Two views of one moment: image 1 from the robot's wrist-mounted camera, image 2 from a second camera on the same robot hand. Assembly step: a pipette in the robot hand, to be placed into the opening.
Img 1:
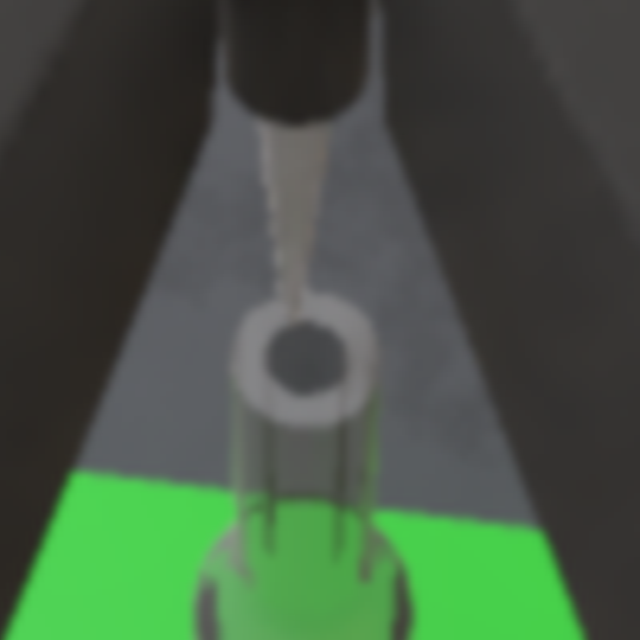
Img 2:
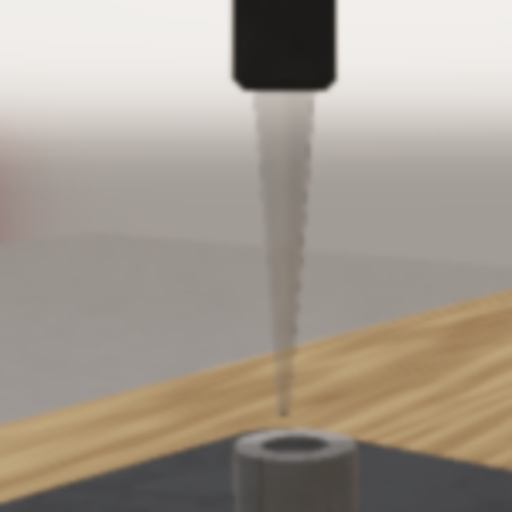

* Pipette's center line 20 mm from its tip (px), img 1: [294, 156]
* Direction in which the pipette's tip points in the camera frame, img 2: [-0.01, 1.00, 0.06]
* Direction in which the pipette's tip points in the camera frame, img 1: [-0.02, 0.70, 0.71]
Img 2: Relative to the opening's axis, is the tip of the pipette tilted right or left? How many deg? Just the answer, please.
1° left
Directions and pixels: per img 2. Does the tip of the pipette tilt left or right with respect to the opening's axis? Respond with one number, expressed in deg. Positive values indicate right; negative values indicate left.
-1
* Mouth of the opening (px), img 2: [295, 444]
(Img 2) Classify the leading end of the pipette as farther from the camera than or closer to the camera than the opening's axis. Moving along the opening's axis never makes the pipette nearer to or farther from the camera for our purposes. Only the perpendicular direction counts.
Farther
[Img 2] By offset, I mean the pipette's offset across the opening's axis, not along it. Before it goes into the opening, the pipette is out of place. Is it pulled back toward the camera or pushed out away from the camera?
Pushed out
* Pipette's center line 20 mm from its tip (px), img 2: [284, 192]
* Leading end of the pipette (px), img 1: [291, 318]
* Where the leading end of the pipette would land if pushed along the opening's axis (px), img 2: [284, 438]
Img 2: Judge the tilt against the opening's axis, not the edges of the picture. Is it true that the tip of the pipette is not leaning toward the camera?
No
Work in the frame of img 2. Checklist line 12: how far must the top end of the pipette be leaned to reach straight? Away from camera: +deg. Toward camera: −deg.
-2°
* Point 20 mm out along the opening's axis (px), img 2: [292, 220]
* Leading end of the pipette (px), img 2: [283, 414]
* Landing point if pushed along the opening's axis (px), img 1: [290, 334]
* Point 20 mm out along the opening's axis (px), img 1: [308, 207]
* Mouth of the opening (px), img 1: [306, 358]
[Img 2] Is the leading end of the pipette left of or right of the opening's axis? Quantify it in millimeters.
1.0 mm left
